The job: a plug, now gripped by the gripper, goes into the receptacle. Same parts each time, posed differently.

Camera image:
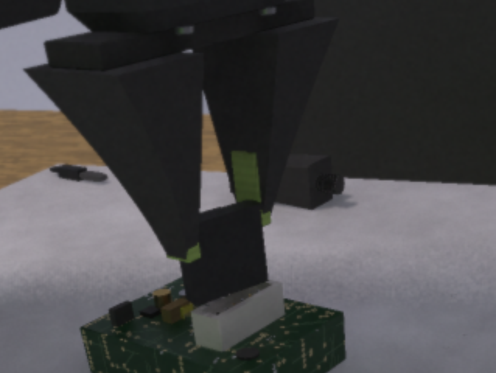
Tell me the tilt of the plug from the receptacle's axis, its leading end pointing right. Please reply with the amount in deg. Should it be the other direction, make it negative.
1

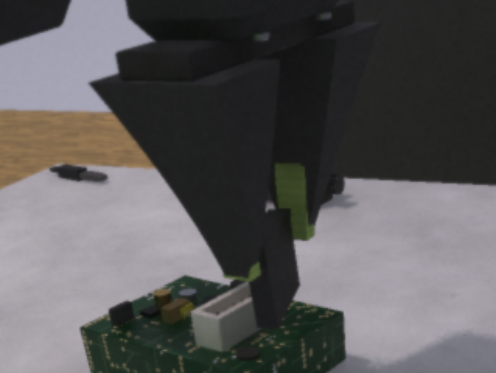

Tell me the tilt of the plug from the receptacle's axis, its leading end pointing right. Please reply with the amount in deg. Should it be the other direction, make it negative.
4

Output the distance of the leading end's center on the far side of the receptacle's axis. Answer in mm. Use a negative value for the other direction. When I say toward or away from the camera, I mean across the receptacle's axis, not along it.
-14.6

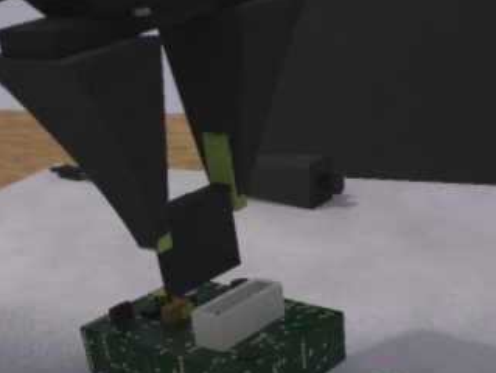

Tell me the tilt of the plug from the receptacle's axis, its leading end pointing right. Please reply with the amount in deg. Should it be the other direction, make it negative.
2

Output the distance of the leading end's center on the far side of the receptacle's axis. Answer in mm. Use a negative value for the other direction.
-2.7

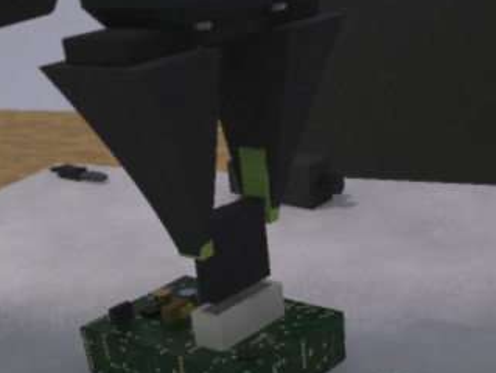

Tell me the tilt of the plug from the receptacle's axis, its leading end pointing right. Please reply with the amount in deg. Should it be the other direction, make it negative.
0

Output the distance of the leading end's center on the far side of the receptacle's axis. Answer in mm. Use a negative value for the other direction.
0.0

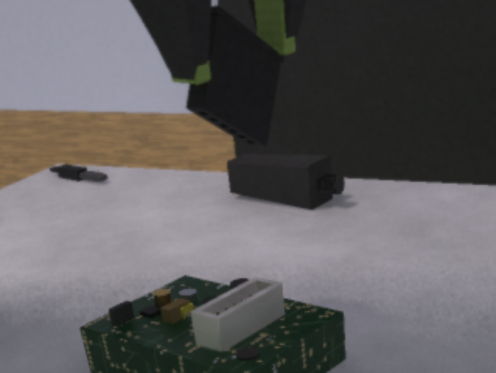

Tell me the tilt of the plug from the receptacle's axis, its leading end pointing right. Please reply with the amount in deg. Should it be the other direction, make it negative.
-17

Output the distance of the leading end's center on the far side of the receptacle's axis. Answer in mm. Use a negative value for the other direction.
-10.4

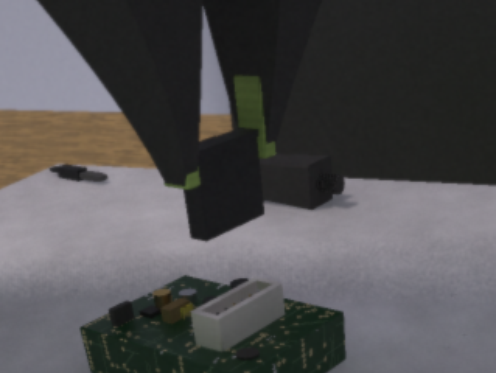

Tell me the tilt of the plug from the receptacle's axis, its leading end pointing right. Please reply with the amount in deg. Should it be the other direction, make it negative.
0

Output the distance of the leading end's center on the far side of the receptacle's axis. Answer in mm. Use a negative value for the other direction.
0.0
